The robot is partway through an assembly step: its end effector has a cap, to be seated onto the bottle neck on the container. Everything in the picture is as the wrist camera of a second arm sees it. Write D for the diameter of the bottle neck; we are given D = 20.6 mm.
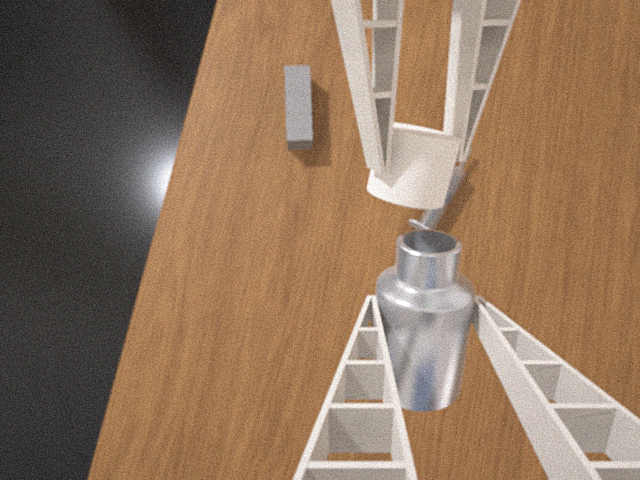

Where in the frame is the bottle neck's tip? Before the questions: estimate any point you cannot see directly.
x=429, y=241

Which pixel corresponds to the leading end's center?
x=404, y=196

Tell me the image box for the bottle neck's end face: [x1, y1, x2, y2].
[398, 229, 460, 255]

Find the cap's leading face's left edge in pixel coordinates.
x=367, y=188

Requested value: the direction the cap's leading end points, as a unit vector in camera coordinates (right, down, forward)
[-0.18, 0.92, 0.35]

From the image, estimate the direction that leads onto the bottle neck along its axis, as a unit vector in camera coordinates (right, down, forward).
[0.00, 0.91, 0.42]

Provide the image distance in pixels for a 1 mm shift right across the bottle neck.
3.2

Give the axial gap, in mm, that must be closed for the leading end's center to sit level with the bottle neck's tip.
12.4 mm

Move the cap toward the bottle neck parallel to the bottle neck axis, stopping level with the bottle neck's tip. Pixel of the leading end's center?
x=402, y=231

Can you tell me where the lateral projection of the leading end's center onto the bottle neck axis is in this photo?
x=433, y=204

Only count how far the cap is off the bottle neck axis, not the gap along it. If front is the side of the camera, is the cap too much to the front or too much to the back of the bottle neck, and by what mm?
Too much to the back, 5.9 mm.

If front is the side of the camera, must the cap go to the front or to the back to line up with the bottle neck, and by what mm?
To the front, 5.9 mm.

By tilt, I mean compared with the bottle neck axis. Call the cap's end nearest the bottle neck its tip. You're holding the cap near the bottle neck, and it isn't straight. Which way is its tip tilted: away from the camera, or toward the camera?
toward

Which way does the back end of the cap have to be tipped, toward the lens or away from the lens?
Toward the lens

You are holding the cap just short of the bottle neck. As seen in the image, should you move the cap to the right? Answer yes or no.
Yes

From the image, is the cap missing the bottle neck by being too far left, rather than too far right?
Yes
